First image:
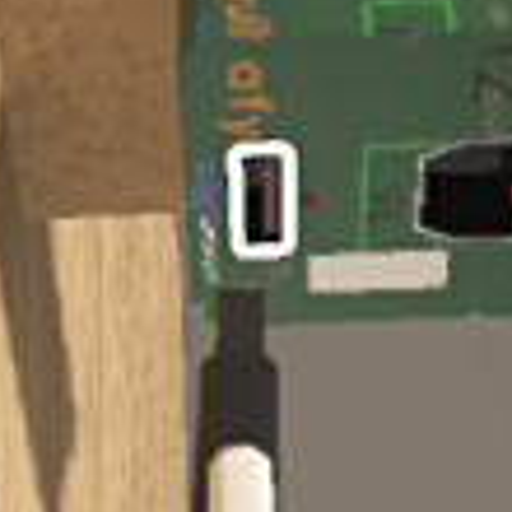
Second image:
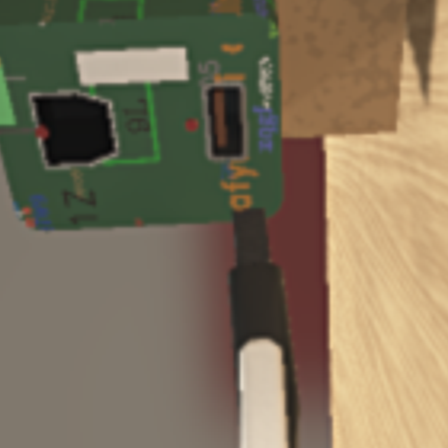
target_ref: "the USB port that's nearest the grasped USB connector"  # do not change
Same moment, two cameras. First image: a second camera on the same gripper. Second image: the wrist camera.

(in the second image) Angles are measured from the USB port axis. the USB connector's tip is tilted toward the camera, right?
yes

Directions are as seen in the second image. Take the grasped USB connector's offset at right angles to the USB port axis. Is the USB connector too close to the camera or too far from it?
Too far

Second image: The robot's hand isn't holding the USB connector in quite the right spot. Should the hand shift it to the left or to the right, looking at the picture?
It should shift it to the left.

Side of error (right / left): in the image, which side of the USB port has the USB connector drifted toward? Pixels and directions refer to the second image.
Right

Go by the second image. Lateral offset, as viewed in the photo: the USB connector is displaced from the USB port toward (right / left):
Right
